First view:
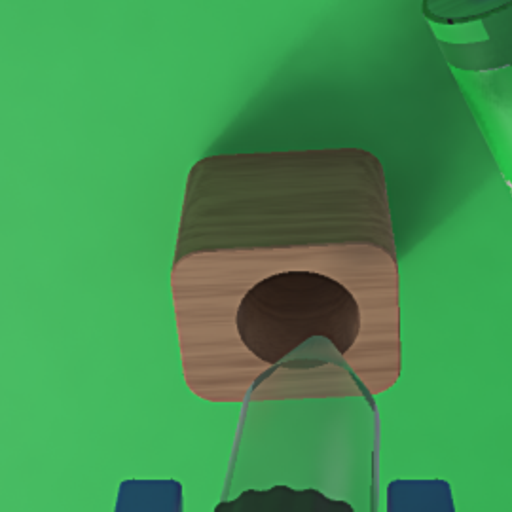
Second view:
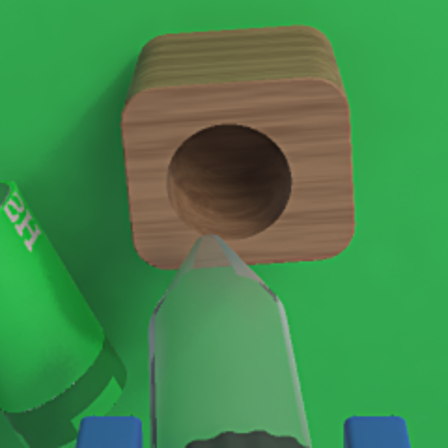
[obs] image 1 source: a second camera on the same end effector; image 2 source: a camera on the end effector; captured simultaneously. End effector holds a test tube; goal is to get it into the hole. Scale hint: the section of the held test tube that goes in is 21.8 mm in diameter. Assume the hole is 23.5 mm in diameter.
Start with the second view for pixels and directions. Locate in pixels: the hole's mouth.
(229,183)
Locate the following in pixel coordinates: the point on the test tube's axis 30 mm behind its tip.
(223,382)
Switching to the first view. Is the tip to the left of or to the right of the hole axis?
right
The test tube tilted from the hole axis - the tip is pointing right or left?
right
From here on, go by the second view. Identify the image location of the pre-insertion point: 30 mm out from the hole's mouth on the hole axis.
(227,269)
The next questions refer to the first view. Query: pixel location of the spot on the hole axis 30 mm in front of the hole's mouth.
(299,449)
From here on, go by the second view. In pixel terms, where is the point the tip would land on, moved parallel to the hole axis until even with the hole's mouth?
(210,210)
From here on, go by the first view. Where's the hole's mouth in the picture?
(298,321)
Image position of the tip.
(318,349)
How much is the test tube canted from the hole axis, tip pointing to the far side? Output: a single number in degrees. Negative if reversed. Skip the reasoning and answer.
10
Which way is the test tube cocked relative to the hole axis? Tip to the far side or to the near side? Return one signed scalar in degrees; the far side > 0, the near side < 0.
10
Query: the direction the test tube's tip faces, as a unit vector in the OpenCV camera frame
[0.10, -0.23, 0.97]
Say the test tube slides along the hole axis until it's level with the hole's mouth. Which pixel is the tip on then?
(316,297)
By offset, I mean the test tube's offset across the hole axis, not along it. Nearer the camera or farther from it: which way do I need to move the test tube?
Farther from it.
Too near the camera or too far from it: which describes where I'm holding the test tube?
Too near the camera.
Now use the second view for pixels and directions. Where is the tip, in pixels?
(209,246)
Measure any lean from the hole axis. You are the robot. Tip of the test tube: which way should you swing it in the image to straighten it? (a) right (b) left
a
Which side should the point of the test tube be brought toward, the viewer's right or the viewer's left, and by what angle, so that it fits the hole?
The viewer's right, 6°
